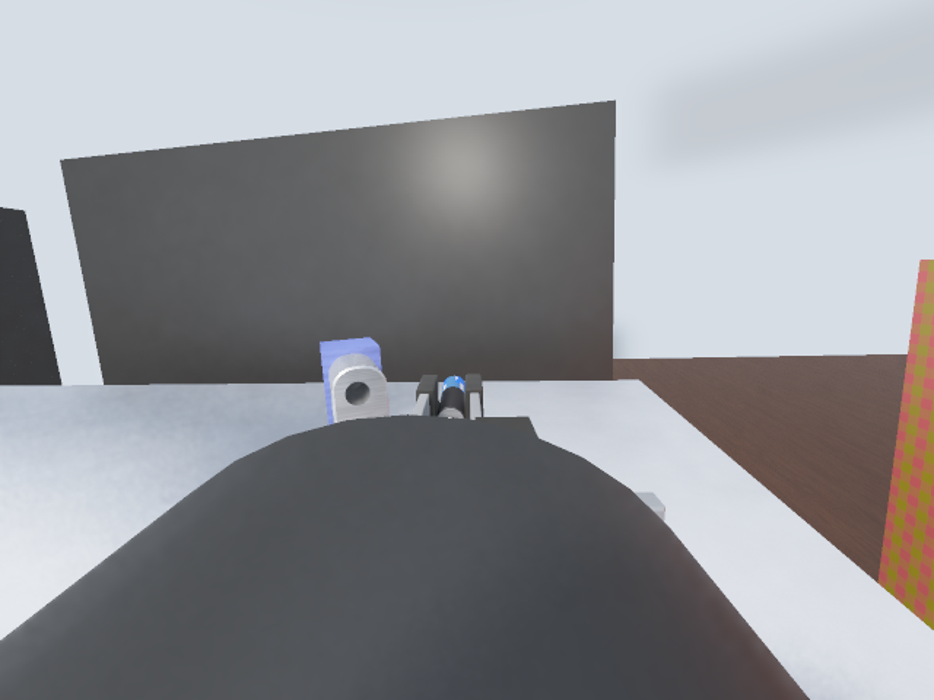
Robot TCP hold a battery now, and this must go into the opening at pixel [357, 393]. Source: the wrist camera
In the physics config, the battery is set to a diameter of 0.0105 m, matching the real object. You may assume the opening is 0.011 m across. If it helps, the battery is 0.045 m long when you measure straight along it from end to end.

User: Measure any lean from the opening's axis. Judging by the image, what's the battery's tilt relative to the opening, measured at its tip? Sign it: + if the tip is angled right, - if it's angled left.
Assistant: 21°
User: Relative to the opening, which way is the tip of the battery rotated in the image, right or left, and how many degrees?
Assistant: Right, 21 degrees
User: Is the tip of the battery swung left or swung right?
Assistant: It's swung right.
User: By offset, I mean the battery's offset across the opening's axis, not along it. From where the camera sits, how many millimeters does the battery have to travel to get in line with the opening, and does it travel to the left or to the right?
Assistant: 43.0 mm, to the left
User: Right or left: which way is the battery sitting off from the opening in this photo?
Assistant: right
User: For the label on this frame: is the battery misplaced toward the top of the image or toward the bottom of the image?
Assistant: Top
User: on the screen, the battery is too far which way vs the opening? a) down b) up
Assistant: b
